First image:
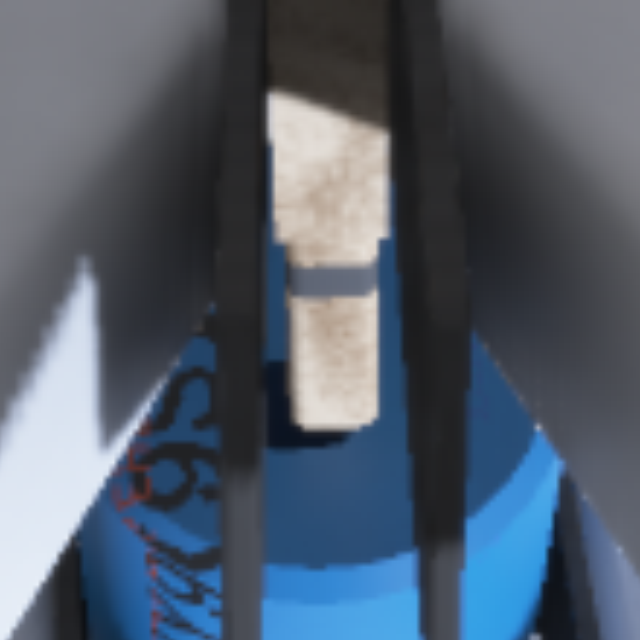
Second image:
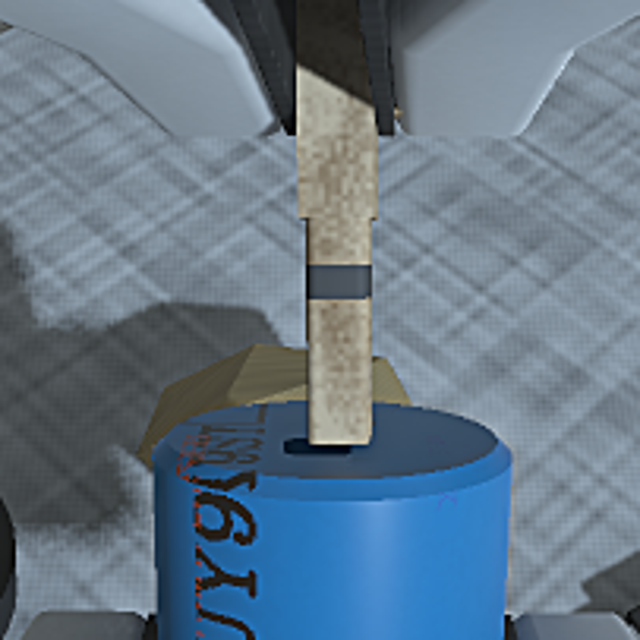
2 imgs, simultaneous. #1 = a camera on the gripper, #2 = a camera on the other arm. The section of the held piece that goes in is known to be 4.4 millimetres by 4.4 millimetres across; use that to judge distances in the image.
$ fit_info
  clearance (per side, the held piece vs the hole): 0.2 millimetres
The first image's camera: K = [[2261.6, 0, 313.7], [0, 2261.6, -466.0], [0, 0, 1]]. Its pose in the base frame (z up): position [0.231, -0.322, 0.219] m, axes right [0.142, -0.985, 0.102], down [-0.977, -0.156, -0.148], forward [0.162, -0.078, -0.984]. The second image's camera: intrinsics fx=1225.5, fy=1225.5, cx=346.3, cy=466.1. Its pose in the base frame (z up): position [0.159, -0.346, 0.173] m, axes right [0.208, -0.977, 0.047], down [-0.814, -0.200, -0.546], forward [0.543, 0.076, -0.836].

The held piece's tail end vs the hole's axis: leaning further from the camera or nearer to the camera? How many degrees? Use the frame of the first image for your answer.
Further, 6°
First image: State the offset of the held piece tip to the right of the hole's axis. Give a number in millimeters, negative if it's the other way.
2
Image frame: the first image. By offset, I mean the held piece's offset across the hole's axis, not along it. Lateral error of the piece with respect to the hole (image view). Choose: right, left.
Right
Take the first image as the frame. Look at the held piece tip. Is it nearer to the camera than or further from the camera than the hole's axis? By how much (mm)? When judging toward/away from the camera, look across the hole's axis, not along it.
Further, 1 mm
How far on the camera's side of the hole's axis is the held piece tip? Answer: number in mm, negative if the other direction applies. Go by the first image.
-1
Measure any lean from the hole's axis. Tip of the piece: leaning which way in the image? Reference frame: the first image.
Right
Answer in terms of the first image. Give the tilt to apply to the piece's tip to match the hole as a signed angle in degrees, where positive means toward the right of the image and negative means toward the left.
-2°
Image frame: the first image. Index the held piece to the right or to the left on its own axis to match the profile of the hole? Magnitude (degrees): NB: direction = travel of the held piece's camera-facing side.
Right, 6°
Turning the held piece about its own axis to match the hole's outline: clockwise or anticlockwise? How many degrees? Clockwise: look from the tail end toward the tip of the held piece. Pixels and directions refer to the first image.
Anticlockwise, 6°
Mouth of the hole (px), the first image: (303, 402)
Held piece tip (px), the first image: (333, 390)
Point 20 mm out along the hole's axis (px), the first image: (306, 170)
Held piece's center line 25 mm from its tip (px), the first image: (327, 39)
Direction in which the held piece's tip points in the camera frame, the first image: [0.01, 0.83, 0.56]
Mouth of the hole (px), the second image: (317, 446)
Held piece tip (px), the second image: (339, 440)
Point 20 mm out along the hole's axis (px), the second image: (320, 157)
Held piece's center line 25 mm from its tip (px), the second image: (338, 77)
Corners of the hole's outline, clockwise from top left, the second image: (284, 438), (350, 438), (352, 455), (282, 455)
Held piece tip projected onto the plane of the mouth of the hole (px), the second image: (339, 445)
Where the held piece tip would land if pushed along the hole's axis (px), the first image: (333, 394)
